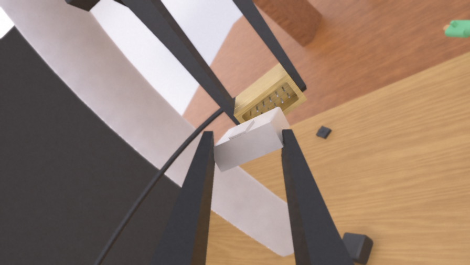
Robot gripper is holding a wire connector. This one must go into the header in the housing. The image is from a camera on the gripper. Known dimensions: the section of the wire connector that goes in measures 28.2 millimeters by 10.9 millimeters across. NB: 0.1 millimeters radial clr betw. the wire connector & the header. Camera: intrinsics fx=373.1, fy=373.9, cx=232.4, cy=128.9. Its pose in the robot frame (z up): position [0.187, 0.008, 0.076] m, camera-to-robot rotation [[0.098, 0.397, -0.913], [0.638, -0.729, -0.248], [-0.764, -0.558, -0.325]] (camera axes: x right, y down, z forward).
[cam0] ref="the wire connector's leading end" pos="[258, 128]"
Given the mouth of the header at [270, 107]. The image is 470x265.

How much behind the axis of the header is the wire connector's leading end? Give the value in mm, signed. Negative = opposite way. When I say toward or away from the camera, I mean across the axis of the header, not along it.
+5.0
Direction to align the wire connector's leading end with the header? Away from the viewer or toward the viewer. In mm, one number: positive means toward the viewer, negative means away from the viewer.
+5.0
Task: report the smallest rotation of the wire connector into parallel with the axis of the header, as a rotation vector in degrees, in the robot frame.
[-2, 10, 11]
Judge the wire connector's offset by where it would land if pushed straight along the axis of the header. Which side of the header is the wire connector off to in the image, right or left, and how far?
Left, 7.4 mm
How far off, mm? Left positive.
7.4 mm
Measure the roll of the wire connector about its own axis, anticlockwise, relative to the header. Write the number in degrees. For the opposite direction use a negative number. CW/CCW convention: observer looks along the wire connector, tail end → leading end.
-10
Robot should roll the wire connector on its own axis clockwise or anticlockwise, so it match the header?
anticlockwise
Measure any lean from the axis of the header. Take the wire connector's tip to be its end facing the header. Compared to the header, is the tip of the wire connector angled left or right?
Right.
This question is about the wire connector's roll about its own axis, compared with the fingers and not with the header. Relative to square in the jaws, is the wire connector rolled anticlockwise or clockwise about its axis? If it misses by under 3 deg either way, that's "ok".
Anticlockwise
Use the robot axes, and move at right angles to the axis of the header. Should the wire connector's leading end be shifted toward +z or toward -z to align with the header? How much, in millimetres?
-z, 0.7 mm
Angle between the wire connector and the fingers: 18 deg
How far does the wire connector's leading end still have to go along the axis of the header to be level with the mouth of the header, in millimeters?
Unclear from nearly end-on: about 9 to 29 mm. A look from the side would help.
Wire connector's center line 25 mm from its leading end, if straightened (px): [260, 146]
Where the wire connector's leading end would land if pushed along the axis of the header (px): [257, 119]
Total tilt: 15 deg
